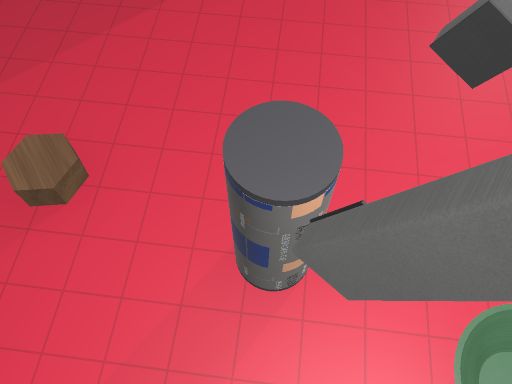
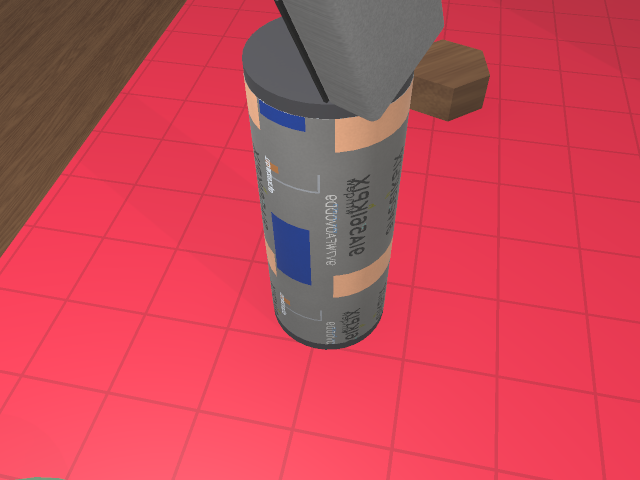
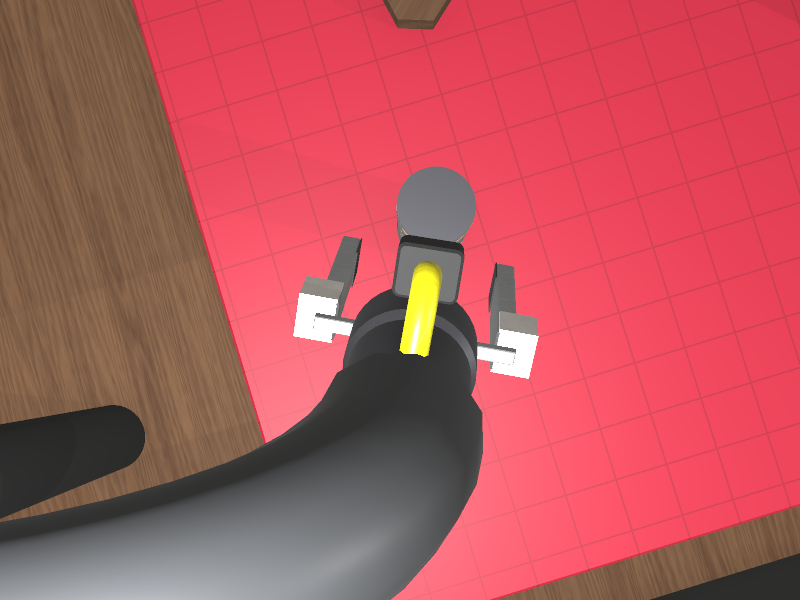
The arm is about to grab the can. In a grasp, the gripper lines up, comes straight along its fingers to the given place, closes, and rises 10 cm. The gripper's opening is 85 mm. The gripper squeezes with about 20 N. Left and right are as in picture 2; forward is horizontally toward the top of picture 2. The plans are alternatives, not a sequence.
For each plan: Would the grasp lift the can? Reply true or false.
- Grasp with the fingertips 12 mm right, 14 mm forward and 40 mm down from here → false
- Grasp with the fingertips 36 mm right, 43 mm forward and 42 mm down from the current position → true
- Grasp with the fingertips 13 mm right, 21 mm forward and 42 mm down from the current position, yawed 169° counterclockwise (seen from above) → true
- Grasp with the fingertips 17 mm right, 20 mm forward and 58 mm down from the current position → true
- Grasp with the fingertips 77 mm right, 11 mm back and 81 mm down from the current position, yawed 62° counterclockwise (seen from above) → false
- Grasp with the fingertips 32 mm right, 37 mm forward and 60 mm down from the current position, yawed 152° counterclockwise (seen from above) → true
